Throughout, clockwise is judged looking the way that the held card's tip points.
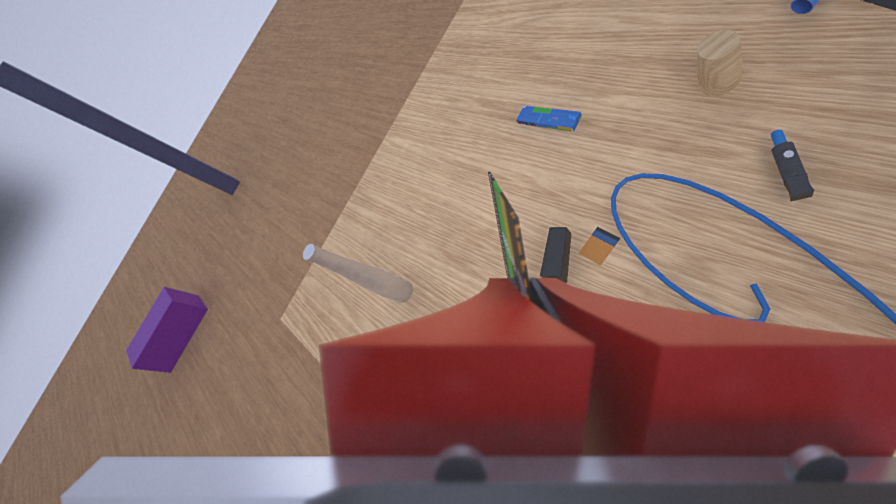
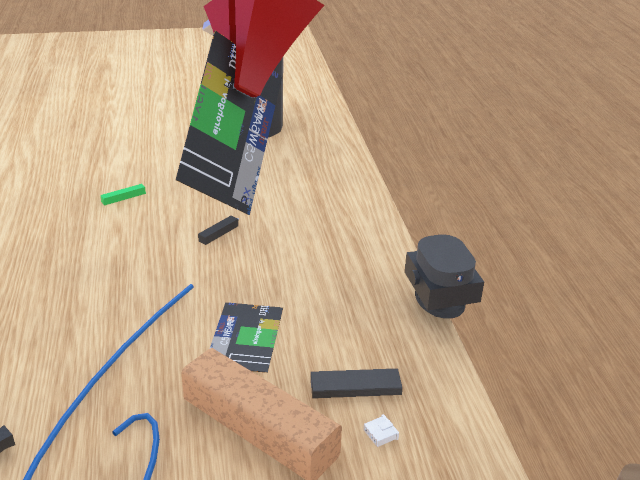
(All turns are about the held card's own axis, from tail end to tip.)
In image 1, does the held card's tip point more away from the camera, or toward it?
Away
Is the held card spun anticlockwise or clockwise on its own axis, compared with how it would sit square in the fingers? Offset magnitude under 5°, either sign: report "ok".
Anticlockwise
